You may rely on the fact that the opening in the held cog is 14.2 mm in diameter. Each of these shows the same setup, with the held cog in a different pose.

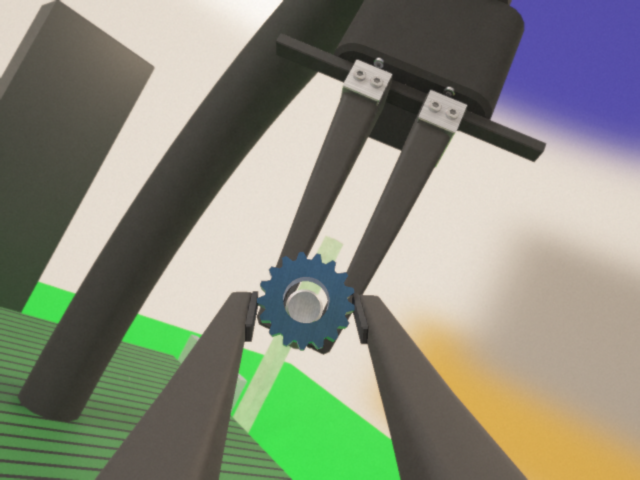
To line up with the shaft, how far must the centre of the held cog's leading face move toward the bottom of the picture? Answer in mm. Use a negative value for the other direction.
0.0
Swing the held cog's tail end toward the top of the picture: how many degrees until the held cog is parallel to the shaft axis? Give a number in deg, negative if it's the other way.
0
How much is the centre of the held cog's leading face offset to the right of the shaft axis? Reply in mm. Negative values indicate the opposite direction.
0.0
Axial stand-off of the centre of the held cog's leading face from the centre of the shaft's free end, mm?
Unclear from nearly end-on: about 2 to 21 mm. A look from the side would help.

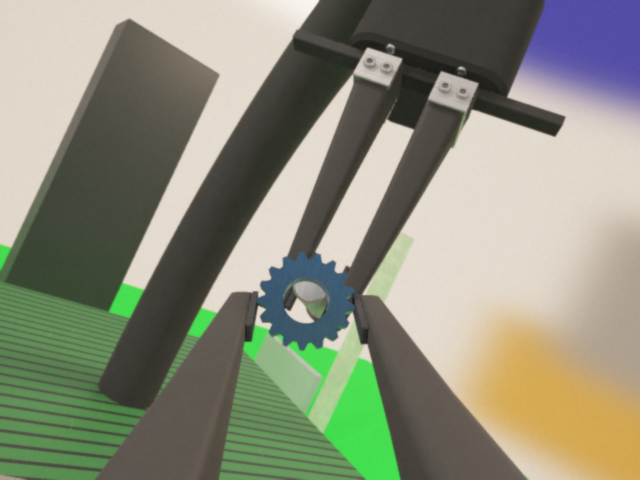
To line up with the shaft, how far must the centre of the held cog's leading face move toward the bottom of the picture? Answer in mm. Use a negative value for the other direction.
-8.9
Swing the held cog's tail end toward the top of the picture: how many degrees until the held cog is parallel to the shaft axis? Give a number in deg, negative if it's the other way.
0
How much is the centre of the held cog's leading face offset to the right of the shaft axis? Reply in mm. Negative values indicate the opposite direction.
0.5
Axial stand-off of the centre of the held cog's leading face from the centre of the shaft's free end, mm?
Unclear from nearly end-on: about 10 to 30 mm. A look from the side would help.

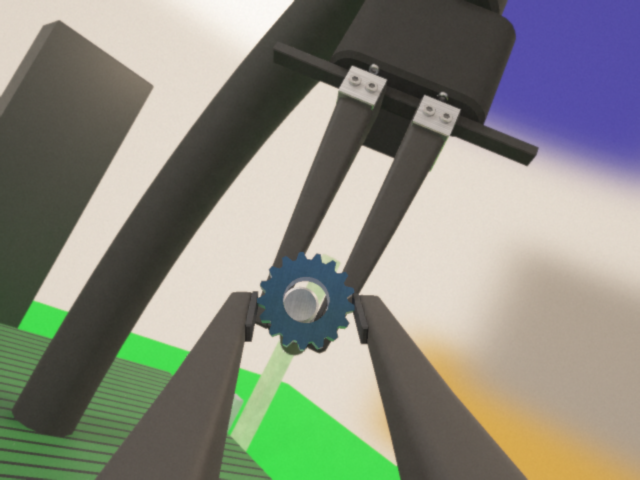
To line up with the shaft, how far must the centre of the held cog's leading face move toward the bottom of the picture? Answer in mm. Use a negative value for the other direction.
-1.5
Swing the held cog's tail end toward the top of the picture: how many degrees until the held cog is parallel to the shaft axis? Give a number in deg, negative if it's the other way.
2
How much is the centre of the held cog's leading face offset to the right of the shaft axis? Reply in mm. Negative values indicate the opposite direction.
1.3
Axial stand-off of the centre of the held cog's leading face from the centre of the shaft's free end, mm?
Unclear from nearly end-on: about 2 to 22 mm. A look from the side would help.

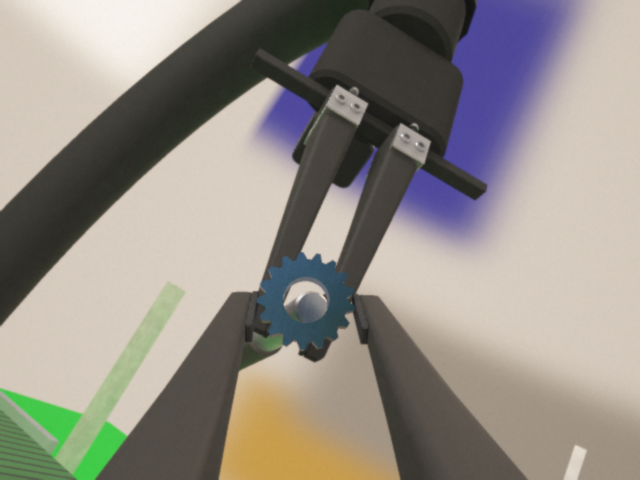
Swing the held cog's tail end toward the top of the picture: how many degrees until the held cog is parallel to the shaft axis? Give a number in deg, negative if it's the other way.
6
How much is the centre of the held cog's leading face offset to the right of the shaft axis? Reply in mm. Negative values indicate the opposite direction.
-5.3
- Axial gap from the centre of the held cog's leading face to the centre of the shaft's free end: 6.9 mm

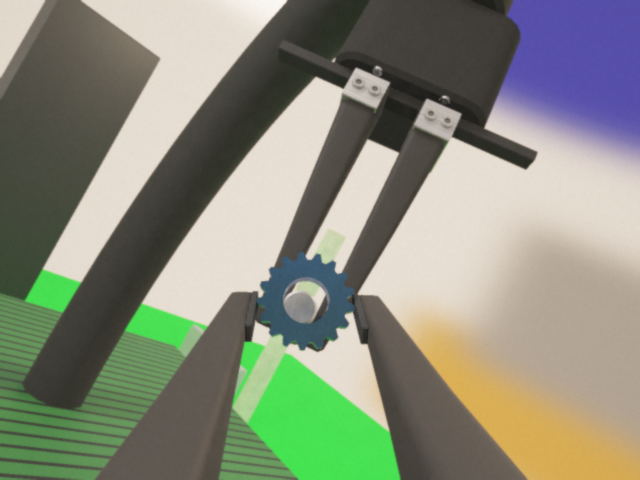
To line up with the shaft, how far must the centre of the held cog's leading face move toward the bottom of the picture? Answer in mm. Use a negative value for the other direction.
-0.8
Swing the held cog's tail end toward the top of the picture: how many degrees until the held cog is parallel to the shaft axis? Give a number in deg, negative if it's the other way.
0
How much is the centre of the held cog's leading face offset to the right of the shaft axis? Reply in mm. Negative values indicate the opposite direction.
1.4
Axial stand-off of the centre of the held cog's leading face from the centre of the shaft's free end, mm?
Unclear from nearly end-on: about 11 to 31 mm. A look from the side would help.

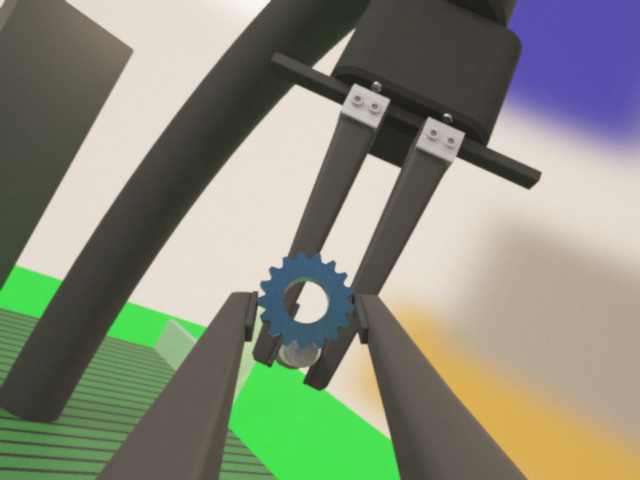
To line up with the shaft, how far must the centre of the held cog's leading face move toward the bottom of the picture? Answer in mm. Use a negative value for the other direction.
14.1
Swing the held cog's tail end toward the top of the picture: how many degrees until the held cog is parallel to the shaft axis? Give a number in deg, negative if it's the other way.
-2
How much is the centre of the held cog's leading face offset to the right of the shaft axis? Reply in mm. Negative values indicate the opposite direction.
0.1
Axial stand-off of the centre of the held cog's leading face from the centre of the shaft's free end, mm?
Unclear from nearly end-on: about 2 to 21 mm. A look from the side would help.

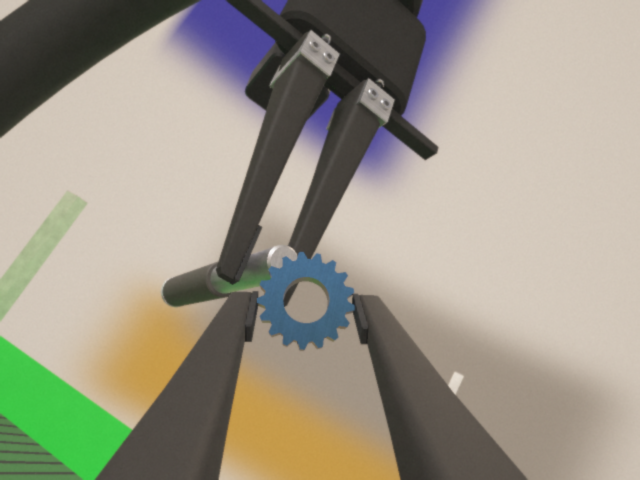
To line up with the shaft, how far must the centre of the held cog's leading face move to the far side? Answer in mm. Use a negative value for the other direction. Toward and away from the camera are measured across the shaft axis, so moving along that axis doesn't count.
3.7
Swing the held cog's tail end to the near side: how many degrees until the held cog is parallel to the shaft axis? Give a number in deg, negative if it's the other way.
-28
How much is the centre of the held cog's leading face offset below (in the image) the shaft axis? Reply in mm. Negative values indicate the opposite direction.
14.8
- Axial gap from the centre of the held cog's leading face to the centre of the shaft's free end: 14.6 mm

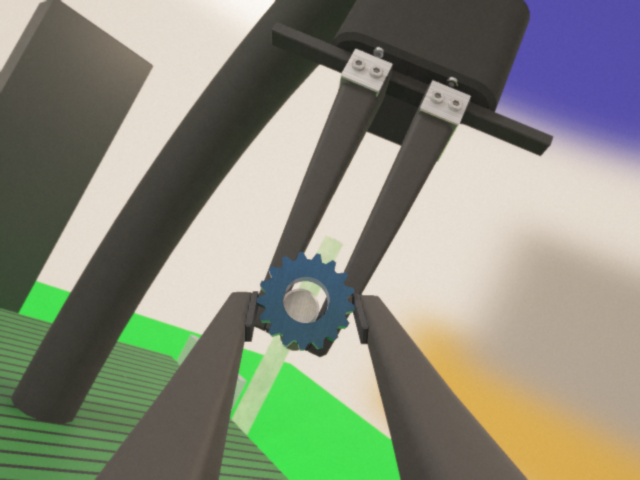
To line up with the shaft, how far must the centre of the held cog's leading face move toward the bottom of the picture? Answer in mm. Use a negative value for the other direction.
1.3
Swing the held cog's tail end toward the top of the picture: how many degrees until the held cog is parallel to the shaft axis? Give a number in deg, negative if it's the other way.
0
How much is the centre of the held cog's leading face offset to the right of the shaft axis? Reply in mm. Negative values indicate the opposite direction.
1.8
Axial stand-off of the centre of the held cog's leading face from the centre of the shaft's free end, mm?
Unclear from nearly end-on: about 0 to 11 mm. A look from the side would help.
